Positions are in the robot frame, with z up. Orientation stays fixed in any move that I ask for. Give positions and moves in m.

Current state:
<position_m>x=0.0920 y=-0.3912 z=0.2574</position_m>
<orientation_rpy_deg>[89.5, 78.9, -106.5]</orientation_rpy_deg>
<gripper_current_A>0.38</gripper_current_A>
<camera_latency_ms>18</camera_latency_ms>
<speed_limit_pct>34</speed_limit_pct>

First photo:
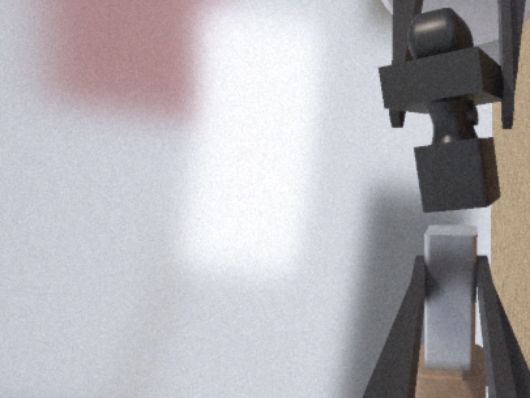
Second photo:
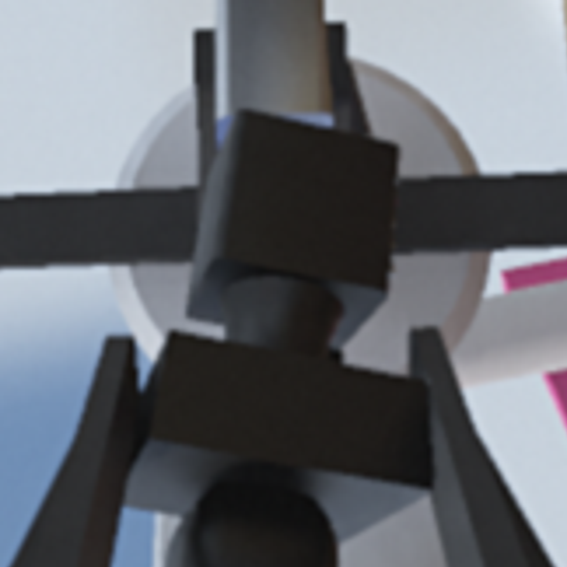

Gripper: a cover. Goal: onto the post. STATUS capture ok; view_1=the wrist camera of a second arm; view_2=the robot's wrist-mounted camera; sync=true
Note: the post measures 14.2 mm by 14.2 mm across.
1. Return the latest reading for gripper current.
0.38 A
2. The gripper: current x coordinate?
0.0920
